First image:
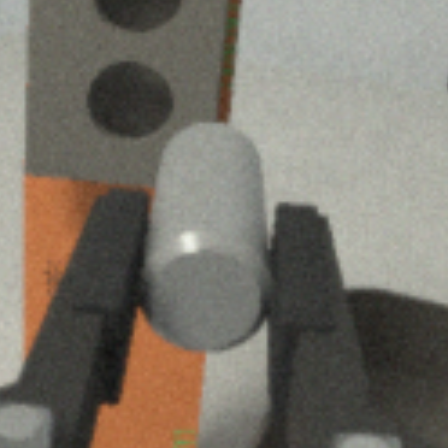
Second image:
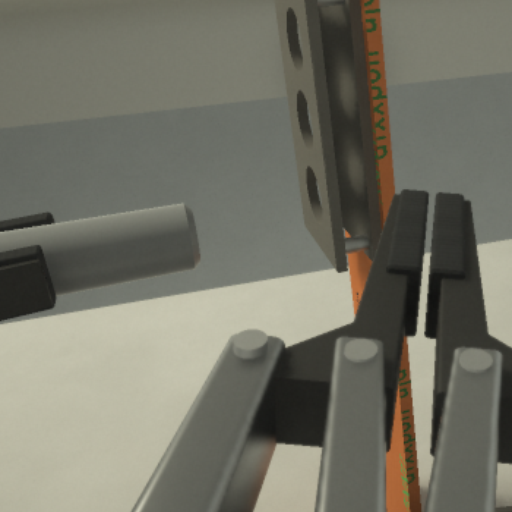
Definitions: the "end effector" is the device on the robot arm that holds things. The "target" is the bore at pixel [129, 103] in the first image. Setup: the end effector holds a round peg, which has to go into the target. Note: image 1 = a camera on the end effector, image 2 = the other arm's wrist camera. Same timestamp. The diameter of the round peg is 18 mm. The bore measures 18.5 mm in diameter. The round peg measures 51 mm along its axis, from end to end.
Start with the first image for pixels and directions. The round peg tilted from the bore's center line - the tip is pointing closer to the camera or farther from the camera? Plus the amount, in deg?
Farther, 2.3°
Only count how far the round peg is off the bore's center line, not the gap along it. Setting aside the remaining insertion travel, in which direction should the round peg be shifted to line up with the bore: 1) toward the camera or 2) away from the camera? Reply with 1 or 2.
2
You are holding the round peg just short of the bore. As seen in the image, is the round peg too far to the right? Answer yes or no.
Yes
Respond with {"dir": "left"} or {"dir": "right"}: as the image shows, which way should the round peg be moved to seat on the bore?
{"dir": "left"}
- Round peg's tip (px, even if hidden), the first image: [211, 167]
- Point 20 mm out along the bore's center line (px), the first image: [118, 135]
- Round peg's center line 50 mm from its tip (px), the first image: [205, 296]
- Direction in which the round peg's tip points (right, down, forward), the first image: [0.02, -0.36, 0.93]
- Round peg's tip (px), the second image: [195, 235]
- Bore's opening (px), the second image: [314, 194]
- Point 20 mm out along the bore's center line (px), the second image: [249, 207]
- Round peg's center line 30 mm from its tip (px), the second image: [71, 257]
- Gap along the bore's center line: 37.1 mm
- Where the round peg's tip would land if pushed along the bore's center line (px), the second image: [329, 207]
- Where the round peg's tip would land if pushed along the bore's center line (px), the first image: [216, 102]
